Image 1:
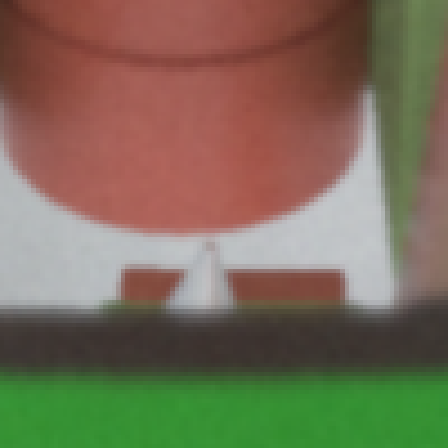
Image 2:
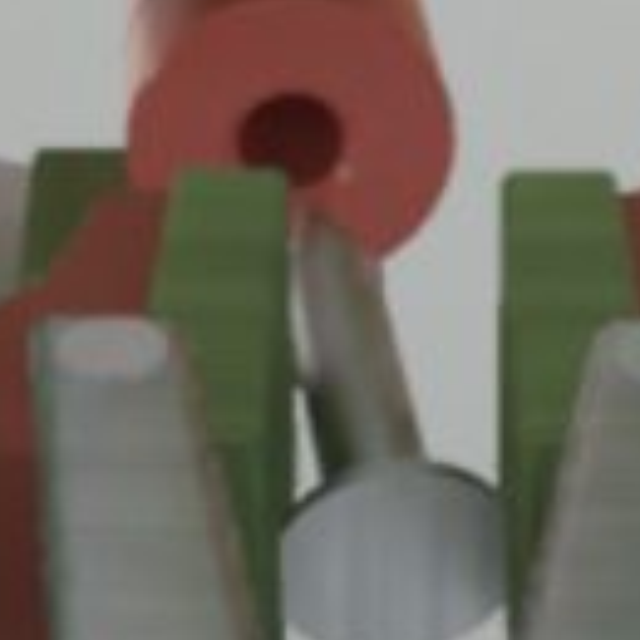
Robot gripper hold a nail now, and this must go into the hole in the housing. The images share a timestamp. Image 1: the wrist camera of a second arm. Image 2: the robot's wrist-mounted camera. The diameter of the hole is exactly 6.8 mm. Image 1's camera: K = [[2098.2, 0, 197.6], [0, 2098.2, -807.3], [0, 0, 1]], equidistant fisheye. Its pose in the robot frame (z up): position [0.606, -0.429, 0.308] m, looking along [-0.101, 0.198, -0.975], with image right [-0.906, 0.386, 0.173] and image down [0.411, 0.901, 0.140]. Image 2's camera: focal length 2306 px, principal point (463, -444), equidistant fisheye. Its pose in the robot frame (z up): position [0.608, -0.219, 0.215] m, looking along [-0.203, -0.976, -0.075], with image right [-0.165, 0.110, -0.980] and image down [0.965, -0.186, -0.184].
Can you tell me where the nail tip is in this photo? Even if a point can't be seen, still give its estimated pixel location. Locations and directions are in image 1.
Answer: (210, 245)
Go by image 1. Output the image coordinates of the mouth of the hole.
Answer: (182, 121)
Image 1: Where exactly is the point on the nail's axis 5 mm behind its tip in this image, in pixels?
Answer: (202, 301)
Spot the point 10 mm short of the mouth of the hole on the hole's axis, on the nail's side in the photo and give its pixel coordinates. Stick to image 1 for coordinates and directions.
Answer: (183, 249)
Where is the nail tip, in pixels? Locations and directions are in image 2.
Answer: (312, 202)
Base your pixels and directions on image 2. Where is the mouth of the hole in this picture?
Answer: (292, 148)
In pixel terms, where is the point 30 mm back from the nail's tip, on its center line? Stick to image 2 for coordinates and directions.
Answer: (391, 546)
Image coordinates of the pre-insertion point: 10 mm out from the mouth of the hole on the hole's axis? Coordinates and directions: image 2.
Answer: (303, 225)
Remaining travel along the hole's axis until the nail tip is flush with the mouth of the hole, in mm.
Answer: 10.1 mm
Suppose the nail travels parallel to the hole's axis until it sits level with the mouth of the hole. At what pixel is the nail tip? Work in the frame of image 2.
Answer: (300, 125)
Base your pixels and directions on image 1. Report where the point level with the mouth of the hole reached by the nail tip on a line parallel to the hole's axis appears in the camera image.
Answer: (211, 115)
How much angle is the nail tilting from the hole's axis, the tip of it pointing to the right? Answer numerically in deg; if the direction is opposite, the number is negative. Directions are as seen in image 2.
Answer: -2.0
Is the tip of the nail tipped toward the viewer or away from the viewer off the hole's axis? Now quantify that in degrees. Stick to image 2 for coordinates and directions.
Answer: Toward, 5.4 degrees
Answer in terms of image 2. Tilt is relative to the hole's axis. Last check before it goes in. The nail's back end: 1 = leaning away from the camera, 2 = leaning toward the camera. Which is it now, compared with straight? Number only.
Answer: 1
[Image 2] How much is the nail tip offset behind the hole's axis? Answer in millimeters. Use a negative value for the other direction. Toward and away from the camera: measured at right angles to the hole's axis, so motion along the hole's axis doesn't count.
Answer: -1.5
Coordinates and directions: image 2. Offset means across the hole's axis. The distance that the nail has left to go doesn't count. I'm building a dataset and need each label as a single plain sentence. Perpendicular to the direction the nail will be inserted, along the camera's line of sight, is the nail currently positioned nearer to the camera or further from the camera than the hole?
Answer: It is positioned nearer to the camera.
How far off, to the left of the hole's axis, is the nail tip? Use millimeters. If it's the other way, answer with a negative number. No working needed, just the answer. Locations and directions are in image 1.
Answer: -1.6
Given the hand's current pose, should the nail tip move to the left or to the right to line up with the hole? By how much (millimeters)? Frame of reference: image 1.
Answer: Left, 1.6 mm
